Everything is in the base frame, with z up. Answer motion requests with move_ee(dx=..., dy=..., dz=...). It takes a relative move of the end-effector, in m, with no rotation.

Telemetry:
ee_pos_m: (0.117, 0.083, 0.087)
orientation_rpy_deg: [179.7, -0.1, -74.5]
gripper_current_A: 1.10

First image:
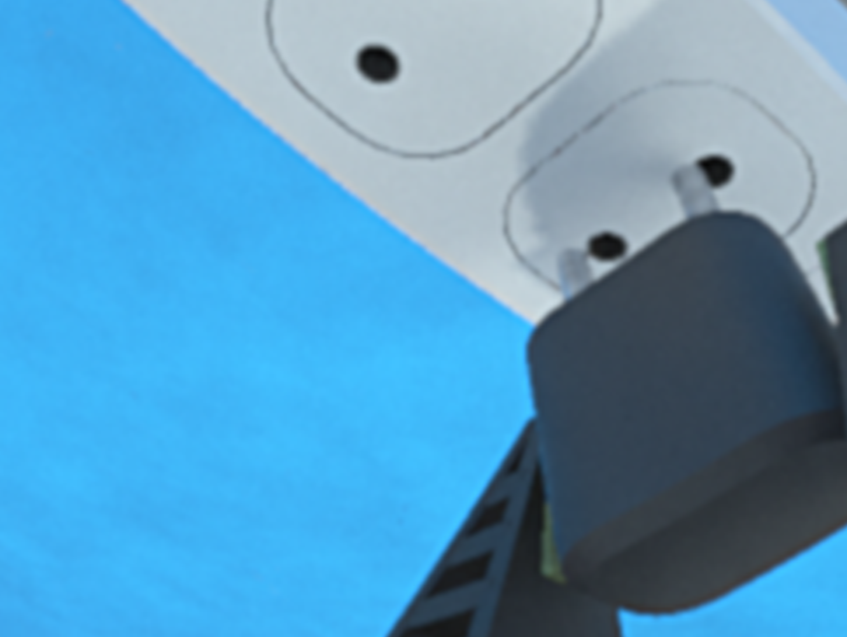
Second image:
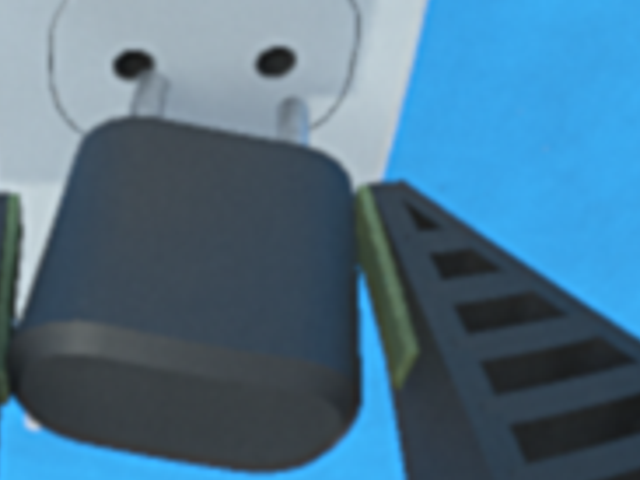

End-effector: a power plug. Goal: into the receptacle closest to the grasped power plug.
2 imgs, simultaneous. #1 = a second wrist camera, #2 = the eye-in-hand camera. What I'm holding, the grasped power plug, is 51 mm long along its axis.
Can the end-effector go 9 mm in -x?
move_ee(dx=-0.009, dy=0.000, dz=0.000)
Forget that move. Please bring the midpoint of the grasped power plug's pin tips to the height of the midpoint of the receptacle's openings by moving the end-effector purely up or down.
move_ee(dx=0.000, dy=0.000, dz=-0.002)
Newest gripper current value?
1.10 A
